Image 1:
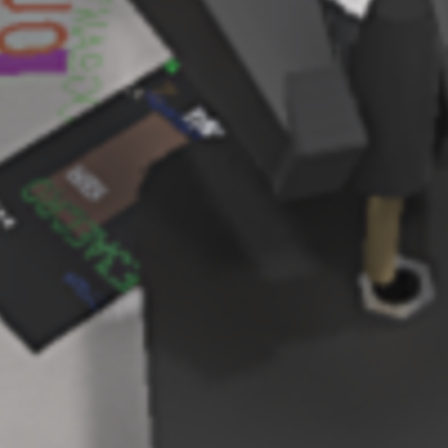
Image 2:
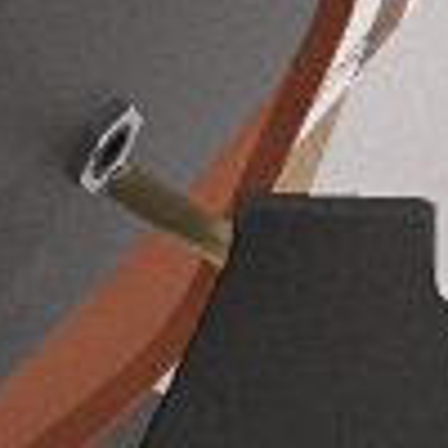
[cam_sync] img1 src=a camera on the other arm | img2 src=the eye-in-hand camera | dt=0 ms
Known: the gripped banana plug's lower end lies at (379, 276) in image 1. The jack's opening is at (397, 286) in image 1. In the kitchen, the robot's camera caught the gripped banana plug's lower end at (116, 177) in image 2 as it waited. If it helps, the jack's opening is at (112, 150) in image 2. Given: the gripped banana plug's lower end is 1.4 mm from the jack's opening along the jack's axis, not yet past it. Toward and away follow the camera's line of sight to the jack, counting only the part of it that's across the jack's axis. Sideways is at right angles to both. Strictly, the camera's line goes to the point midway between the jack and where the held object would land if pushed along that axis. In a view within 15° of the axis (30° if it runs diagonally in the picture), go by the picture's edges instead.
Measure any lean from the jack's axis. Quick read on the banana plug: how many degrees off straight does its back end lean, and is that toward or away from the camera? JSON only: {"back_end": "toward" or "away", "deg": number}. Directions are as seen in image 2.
{"back_end": "toward", "deg": 9.8}
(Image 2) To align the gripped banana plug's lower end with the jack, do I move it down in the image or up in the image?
Up
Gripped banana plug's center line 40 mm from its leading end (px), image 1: (397, 24)
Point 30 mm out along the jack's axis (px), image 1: (387, 129)
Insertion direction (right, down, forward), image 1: [-0.02, 0.68, 0.73]
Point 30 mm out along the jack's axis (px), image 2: (400, 305)
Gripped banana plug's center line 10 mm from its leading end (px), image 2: (201, 230)
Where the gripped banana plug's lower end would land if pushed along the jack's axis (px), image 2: (103, 169)
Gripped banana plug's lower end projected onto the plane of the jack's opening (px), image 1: (379, 282)
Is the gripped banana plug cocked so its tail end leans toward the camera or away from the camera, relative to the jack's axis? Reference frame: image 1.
Away
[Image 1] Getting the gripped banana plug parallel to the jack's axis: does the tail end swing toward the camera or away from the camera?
Toward
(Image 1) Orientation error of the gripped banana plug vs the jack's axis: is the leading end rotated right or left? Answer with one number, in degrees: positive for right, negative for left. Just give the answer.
-6.0
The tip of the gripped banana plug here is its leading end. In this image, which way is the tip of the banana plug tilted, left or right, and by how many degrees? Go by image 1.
Left, 6.0 degrees
